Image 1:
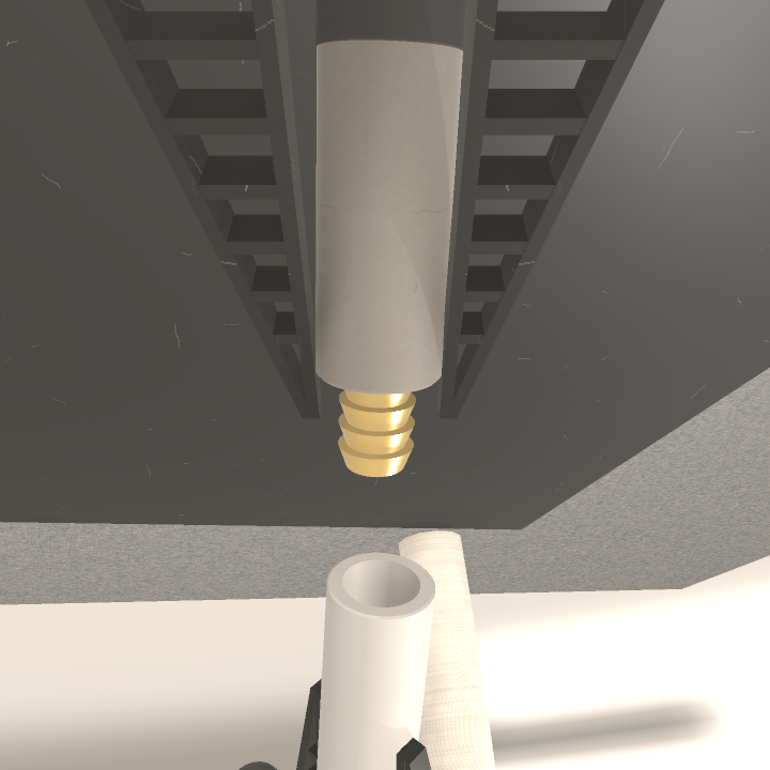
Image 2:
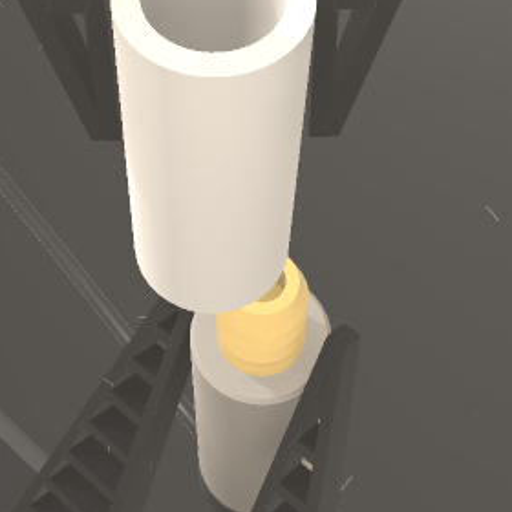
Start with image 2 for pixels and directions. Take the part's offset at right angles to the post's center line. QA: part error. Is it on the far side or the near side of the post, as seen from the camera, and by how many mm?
Near side, 4.3 mm
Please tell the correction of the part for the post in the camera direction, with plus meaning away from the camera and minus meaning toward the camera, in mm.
+4.3 mm
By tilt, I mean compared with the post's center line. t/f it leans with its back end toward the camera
true
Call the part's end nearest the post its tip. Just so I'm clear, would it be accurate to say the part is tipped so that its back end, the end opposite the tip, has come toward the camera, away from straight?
Yes
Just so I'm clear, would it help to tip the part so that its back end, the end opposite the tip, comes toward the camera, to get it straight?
No
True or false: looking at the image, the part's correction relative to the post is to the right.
True
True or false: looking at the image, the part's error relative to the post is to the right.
False
